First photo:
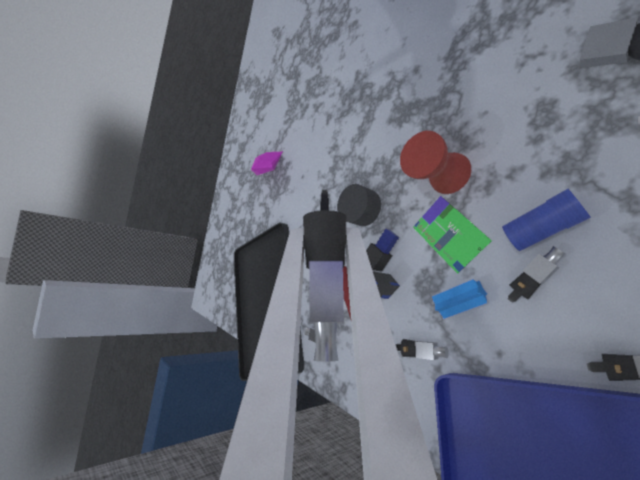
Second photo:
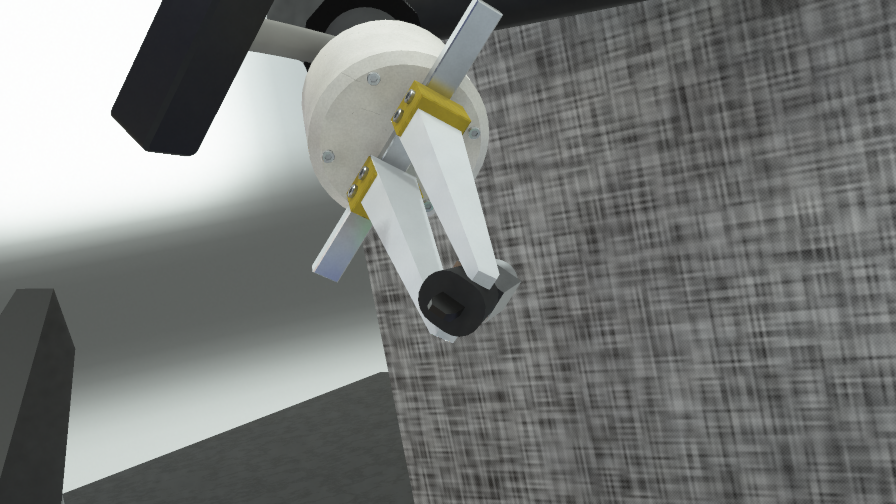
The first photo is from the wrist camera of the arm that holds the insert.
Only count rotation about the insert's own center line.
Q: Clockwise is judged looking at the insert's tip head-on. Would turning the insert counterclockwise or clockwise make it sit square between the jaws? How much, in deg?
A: 2° clockwise

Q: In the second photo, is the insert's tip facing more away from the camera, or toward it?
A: toward

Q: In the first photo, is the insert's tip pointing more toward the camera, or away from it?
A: away
